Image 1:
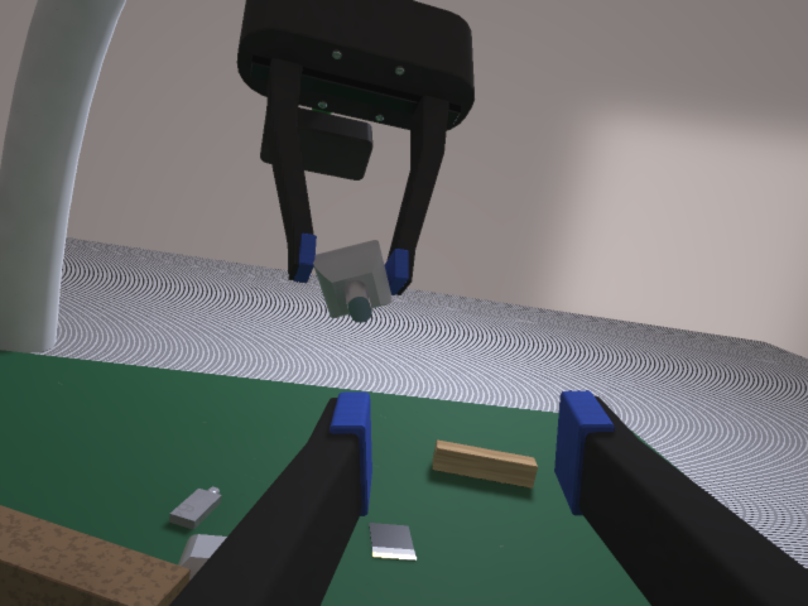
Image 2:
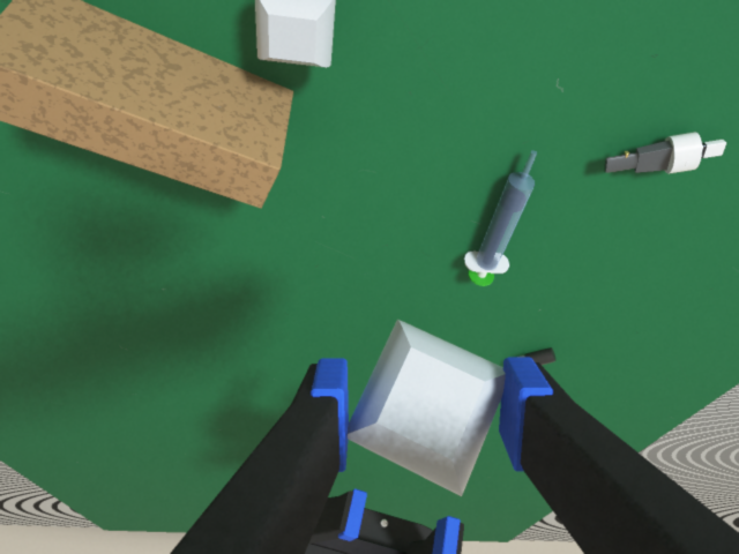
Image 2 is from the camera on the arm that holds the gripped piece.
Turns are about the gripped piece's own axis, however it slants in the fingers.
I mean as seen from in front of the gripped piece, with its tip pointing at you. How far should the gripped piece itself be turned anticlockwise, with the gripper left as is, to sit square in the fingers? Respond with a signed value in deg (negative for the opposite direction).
-26
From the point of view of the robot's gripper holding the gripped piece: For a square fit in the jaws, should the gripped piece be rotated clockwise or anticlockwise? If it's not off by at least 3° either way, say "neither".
Anticlockwise
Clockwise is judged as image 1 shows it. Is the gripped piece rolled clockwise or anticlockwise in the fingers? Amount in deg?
Anticlockwise, 26°
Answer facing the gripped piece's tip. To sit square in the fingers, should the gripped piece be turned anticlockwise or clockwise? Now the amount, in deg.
Clockwise, 26°
